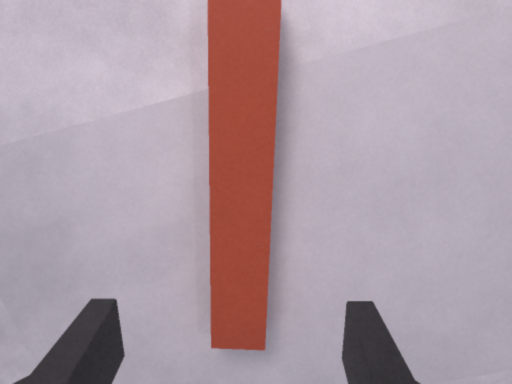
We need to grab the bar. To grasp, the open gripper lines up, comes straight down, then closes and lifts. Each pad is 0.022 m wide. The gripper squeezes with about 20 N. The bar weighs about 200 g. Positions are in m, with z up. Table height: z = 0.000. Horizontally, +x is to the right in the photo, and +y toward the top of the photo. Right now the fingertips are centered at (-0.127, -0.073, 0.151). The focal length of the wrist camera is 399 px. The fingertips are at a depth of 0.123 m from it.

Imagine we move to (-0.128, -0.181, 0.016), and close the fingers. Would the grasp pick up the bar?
Yes

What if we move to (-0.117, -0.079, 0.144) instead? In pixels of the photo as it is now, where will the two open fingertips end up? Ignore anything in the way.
(158, 330) and (368, 332)

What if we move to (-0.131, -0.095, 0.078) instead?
(166, 268) and (304, 269)

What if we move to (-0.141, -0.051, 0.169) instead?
(28, 301) and (304, 303)

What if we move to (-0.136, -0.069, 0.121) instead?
(122, 267) and (304, 269)
